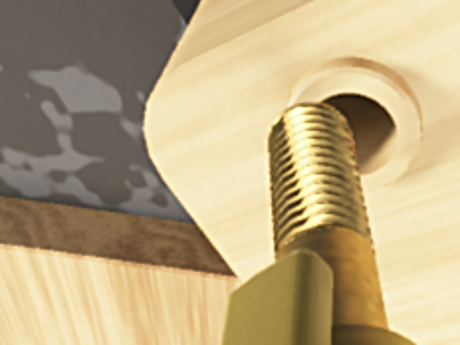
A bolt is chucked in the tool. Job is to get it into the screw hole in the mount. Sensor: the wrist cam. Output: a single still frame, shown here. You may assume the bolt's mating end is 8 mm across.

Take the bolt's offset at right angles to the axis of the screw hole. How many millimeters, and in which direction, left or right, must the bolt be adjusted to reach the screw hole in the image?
4 mm, right
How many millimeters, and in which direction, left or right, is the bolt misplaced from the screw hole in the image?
4 mm, left
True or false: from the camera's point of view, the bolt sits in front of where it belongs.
True
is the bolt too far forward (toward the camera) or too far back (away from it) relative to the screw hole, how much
too far forward, 2 mm
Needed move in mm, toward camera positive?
-2 mm
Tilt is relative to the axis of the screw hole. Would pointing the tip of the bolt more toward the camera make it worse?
No
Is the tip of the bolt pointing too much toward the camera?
No
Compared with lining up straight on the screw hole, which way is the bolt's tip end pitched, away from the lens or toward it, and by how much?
Away from the lens, 3°
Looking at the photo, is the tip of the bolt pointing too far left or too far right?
It's pointing too far left.
